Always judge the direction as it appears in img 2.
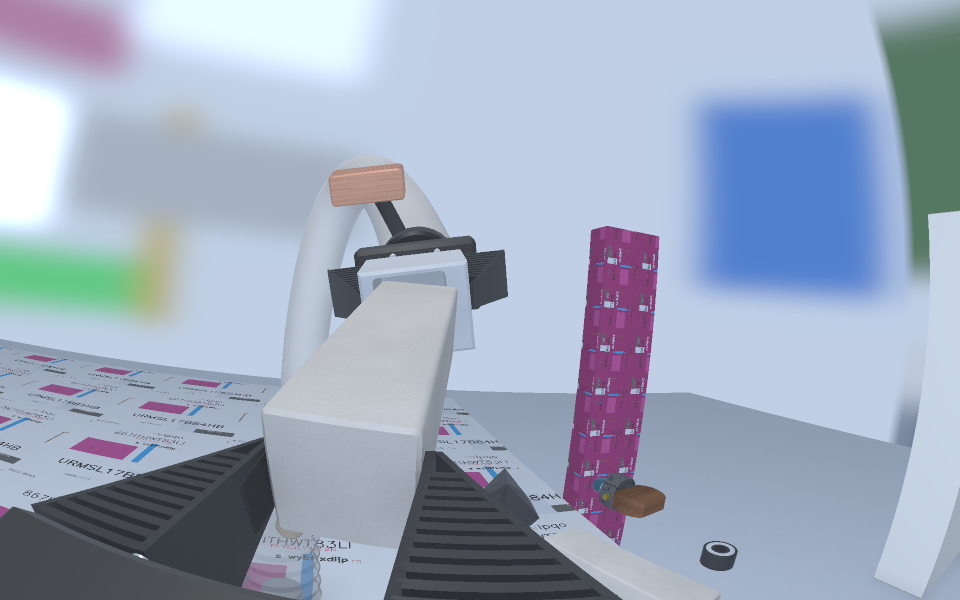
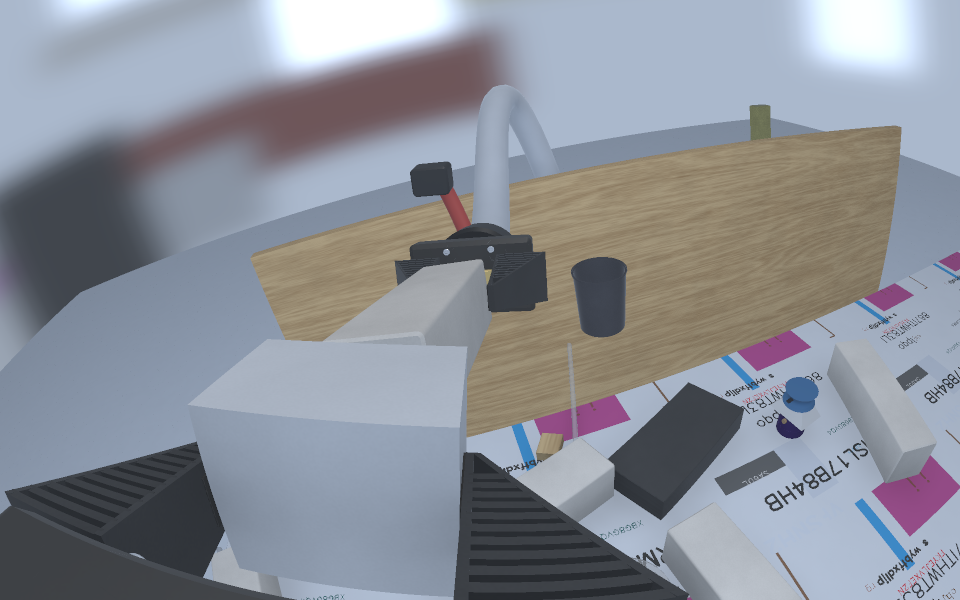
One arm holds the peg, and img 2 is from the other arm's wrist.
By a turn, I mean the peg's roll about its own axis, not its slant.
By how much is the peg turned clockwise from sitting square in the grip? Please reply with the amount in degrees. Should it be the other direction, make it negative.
-4
